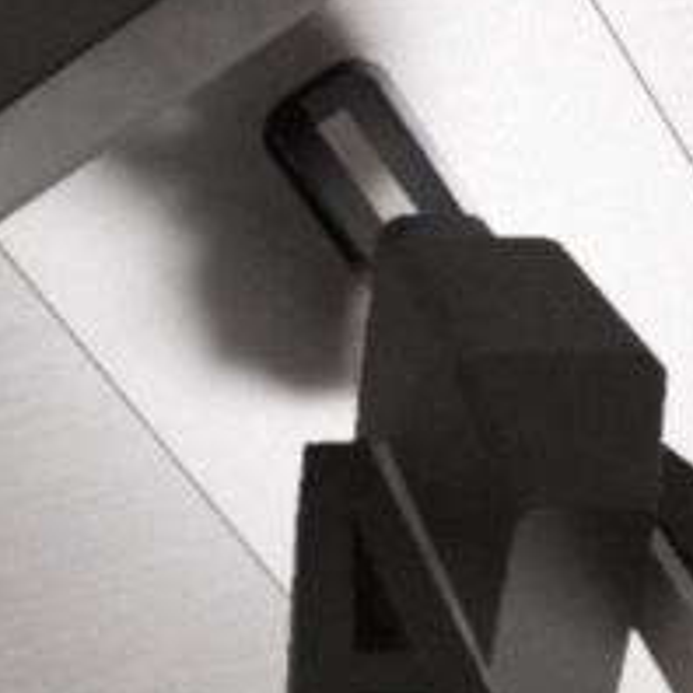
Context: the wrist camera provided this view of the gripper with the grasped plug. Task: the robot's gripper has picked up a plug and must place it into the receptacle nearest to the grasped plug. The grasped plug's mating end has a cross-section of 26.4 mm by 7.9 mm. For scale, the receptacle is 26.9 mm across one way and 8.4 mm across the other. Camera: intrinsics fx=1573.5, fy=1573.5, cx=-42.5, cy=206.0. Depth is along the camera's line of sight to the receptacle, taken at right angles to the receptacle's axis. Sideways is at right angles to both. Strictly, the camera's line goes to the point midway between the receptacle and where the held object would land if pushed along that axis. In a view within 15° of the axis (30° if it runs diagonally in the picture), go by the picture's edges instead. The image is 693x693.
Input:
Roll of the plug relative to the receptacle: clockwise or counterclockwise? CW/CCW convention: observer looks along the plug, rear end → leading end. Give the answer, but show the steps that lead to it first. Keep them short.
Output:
Across its leading end, its midline runs from [358, 379] to [468, 378]
Matched to the receptacle, that would run from [365, 408] to [462, 349]
So it's rolled about 37° clockwise
Answer: Clockwise
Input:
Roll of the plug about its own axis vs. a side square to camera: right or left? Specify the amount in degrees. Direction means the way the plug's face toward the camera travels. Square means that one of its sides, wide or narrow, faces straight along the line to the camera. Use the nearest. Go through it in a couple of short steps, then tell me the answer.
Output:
Across its leading end, its midline runs from [358, 379] to [468, 378]
Square to the camera, that would run from [362, 403] to [464, 354]
So it's rolled about 31° right
Answer: Right, 31°
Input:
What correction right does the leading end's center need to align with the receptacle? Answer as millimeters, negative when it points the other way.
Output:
5.2
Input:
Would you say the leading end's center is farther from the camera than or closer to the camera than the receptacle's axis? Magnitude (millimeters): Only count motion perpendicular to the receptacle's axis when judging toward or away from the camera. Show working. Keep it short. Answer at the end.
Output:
Leading end at [413, 379], receptacle at [406, 225]
Gap along the axis ≈ 10.3 mm
Pushed straight in, it lands at [376, 311]
Its miss has a component of 61.3 px farther from the camera
Scale that way ≈ 11.39 px/mm
Offset = 61.3 / 11.39 = 5.4 mm
Answer: Farther, 5.4 mm
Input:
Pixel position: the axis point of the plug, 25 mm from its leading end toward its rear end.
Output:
[535, 603]
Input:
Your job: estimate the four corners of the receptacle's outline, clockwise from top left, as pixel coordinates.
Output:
[263, 125], [362, 59], [540, 320], [445, 377]
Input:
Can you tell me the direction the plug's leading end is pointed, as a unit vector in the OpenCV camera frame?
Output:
[-0.01, -0.41, 0.91]
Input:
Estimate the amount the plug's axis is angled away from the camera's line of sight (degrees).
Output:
35°
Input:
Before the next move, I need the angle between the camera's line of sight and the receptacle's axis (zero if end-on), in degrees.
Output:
30°
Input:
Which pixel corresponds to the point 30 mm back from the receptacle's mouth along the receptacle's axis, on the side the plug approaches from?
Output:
[547, 443]
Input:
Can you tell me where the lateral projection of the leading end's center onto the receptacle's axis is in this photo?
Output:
[446, 287]
